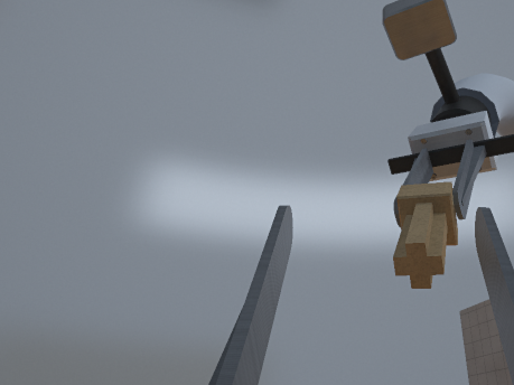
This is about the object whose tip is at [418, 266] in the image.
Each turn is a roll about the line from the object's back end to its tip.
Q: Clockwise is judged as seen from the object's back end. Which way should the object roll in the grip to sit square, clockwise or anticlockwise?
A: clockwise
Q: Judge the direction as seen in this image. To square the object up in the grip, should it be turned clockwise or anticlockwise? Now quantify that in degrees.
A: anticlockwise, 7 deg
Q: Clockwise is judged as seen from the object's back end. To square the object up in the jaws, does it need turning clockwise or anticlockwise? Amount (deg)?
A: clockwise, 7 deg
